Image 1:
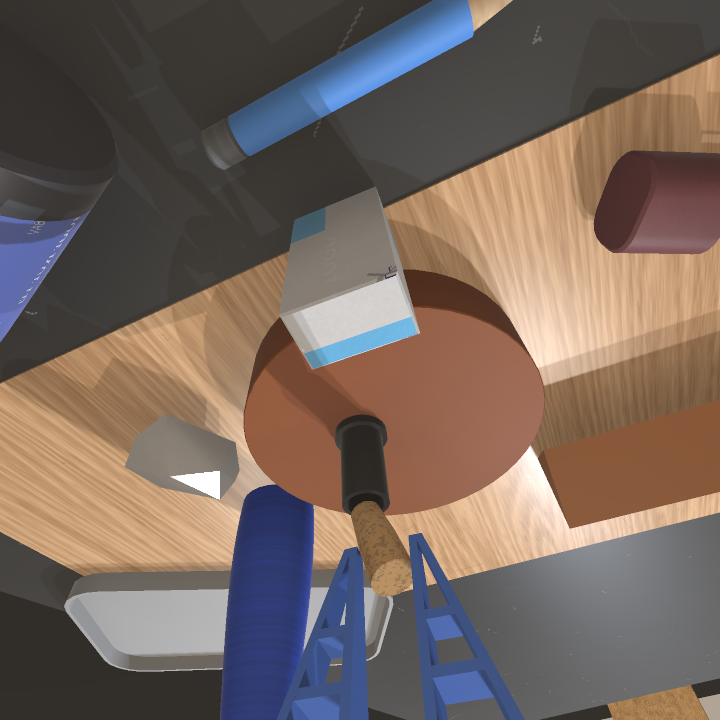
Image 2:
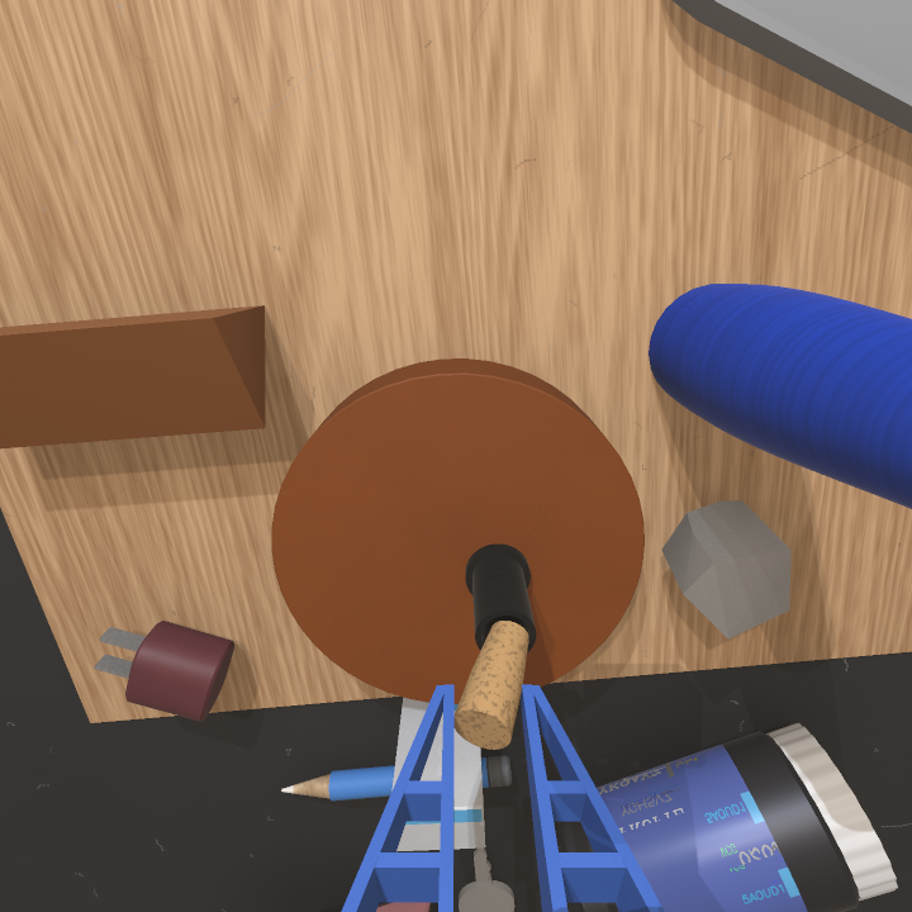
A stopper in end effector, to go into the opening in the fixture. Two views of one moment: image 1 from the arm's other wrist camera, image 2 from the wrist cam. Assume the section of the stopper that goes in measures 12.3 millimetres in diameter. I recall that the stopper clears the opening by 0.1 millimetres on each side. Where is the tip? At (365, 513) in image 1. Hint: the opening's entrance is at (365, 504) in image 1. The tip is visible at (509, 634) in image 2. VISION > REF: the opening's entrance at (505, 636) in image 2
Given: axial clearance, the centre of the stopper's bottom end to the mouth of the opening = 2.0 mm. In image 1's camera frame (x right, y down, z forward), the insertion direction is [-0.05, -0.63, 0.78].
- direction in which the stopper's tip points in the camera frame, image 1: [-0.28, -0.34, 0.90]
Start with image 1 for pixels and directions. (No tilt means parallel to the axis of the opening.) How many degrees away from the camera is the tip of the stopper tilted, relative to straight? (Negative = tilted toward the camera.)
17°
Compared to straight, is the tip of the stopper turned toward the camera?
No
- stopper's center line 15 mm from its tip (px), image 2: (495, 684)
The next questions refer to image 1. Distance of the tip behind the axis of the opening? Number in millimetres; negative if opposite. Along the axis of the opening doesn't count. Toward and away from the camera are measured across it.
2.1
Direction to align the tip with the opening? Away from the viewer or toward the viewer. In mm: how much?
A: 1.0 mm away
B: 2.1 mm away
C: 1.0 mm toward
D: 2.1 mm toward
D
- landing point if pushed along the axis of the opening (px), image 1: (365, 508)
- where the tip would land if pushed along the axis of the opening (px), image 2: (509, 629)
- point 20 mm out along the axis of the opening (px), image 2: (513, 692)
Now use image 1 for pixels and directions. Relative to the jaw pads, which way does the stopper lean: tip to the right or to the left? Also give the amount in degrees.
18° left
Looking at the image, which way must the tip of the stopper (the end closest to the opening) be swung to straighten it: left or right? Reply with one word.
right
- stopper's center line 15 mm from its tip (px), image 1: (380, 546)
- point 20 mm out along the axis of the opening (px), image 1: (370, 564)
